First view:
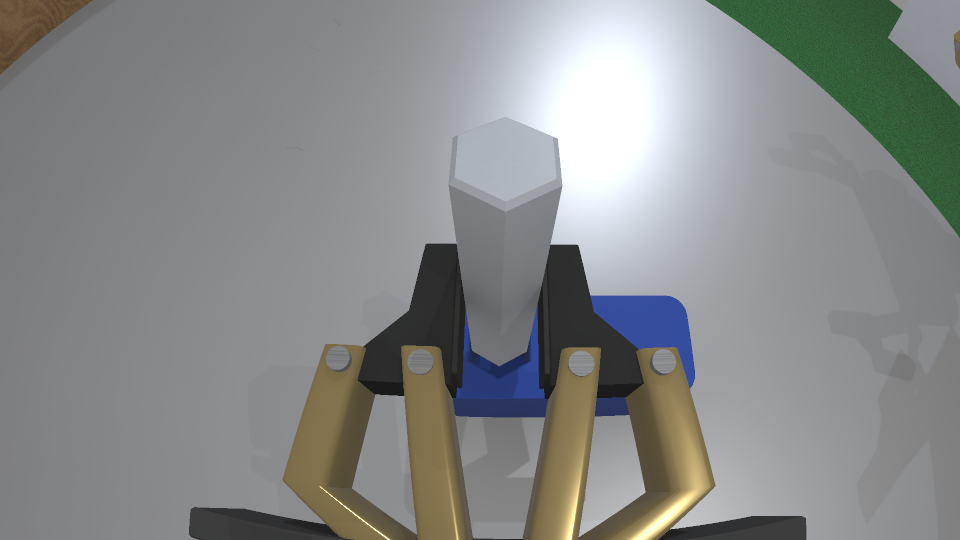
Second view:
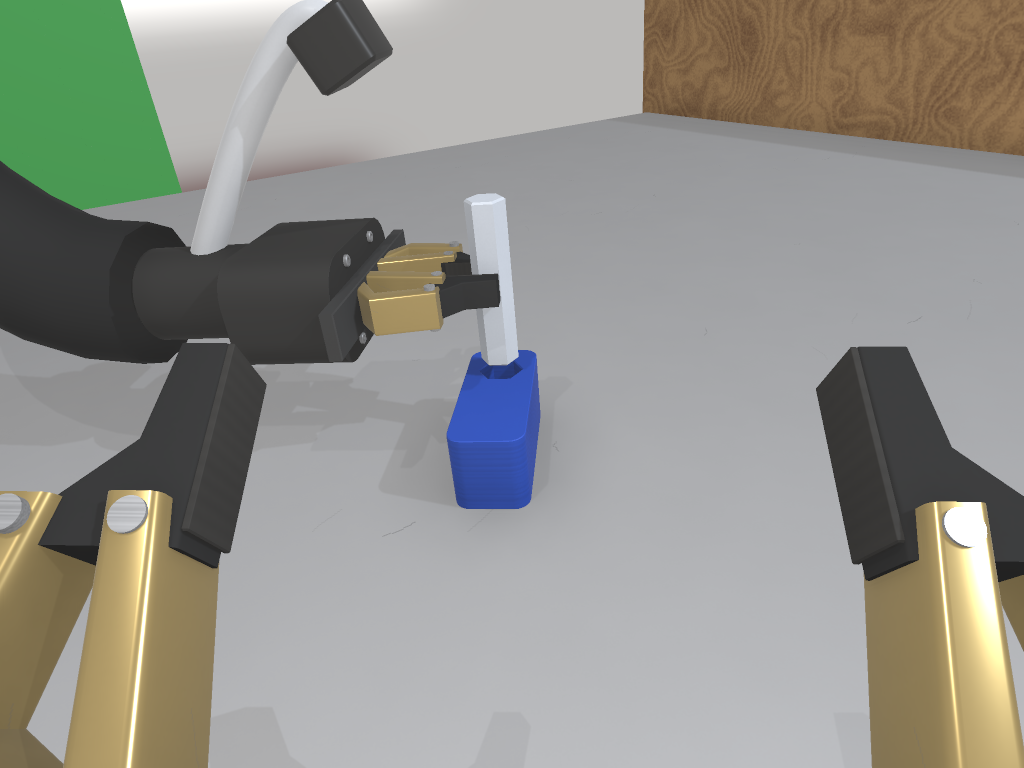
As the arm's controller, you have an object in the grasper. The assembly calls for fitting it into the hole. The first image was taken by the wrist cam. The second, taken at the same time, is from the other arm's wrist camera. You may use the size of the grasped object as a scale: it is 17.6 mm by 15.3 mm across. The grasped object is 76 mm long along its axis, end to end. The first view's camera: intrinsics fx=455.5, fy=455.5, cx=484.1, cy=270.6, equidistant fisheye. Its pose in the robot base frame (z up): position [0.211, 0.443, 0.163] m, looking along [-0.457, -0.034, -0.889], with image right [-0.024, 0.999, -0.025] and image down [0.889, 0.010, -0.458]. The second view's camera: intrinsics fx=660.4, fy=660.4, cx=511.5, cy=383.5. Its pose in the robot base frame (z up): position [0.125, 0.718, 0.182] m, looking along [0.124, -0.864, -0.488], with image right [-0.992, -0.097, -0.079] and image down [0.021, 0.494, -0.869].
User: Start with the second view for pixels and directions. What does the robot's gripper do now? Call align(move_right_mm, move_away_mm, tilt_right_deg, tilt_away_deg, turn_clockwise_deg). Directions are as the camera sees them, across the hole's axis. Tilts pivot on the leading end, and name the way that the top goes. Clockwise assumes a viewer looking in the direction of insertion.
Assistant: align(-0.1, 0.0, 0, 0, 0)
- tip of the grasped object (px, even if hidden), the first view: (499, 337)
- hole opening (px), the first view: (499, 343)
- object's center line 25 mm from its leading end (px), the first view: (500, 302)
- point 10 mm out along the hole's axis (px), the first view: (499, 332)
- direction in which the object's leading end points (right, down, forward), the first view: [0.02, 0.46, 0.89]
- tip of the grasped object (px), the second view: (500, 358)
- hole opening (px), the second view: (500, 369)
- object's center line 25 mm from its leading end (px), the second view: (495, 310)
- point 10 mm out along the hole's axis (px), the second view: (499, 350)
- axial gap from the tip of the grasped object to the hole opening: 5.7 mm
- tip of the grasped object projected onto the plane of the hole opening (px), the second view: (501, 369)
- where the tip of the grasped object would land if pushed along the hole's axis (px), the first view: (499, 343)
